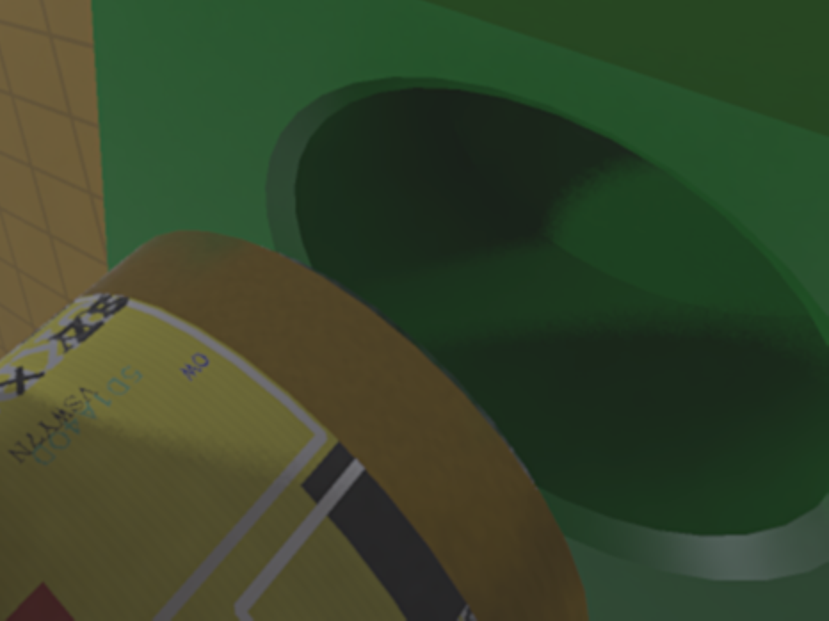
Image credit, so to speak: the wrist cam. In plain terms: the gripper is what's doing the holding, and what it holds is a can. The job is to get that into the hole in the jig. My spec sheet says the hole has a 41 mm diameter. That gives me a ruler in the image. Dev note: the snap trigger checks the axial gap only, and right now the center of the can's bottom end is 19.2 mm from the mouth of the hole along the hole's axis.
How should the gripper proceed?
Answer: Shift the can 4.2 mm right and 1.8 mm to the near side. Then slide it straight in.
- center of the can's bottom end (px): (322, 431)
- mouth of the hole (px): (502, 317)
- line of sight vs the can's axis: 59°
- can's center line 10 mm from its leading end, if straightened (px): (243, 521)
